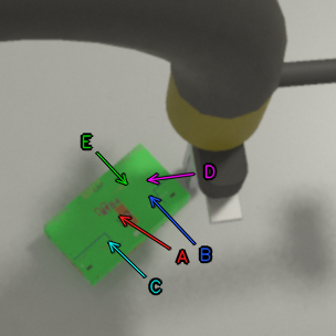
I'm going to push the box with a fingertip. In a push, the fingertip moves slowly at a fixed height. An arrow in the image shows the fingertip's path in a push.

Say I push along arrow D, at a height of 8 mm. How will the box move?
It slides, and turns counterclockwise by about 10° (seen from above).
